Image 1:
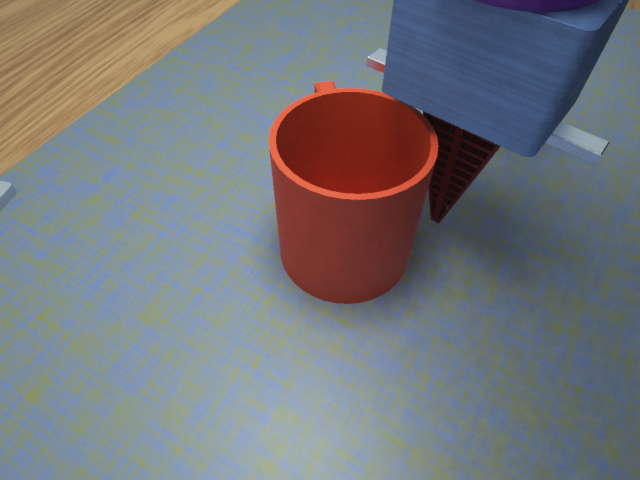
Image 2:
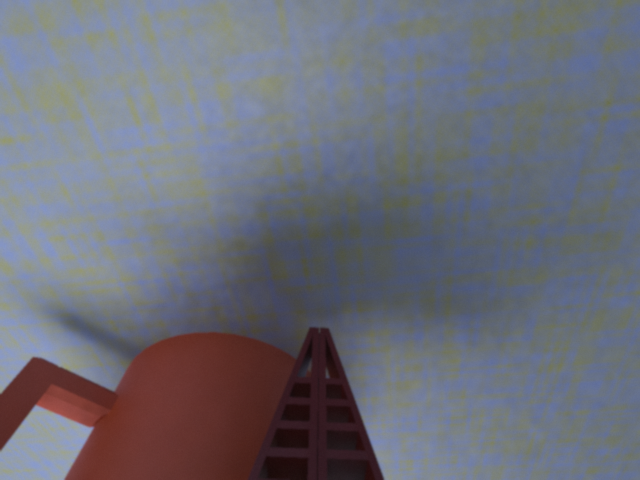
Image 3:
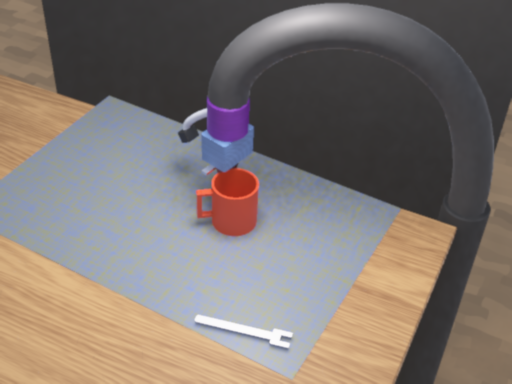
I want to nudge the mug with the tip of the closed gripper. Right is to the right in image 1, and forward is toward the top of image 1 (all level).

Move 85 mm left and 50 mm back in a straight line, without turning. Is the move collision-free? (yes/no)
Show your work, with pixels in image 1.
Path of the gripper's tip: (438, 217) to (307, 281)
Height above the table: 11 mm to 11 mm
After 3 mm, a finger hits the mug at (418, 111).
Answer: no
